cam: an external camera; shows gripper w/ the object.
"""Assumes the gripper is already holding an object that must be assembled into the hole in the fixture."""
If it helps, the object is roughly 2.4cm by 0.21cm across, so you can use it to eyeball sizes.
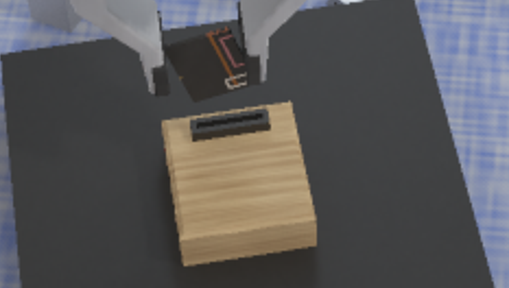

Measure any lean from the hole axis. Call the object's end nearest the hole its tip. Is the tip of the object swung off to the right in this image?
Yes.
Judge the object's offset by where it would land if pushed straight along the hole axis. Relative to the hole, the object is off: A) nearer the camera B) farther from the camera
B
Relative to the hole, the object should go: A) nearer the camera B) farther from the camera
A
